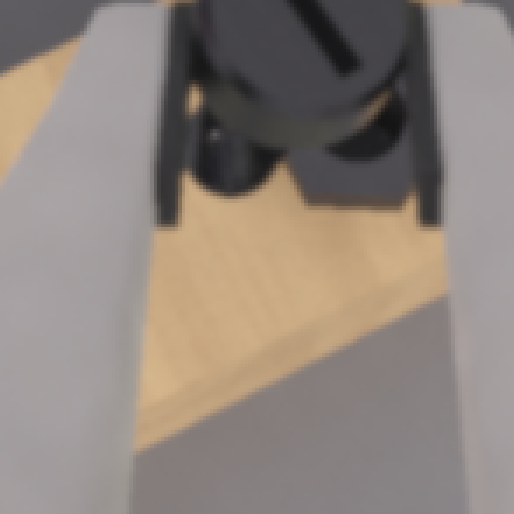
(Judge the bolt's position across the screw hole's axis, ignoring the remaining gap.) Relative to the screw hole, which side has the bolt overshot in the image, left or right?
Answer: Left
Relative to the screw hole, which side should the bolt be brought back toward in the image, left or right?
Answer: Right
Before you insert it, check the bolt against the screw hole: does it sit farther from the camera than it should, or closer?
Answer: Closer
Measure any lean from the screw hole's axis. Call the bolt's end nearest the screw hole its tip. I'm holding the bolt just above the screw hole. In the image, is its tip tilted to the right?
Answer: No
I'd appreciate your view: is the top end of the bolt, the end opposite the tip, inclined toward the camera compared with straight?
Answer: No
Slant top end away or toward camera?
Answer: toward
